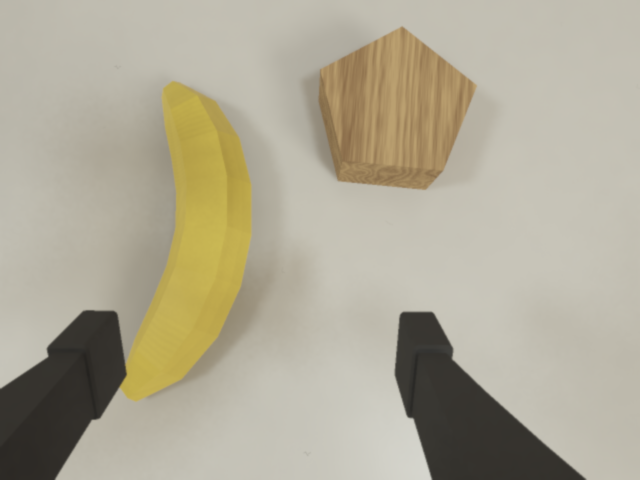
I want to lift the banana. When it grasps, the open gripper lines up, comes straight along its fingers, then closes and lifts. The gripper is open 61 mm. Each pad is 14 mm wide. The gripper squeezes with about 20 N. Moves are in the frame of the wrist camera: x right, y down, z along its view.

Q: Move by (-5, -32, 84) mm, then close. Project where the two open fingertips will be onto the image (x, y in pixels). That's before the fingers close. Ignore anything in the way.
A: (203, 217) and (350, 218)

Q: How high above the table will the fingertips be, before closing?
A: 4 mm

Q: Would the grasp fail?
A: Yes.

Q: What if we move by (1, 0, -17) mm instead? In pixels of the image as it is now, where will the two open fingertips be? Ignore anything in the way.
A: (90, 365) and (418, 365)

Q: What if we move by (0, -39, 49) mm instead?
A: (188, 190) and (371, 192)
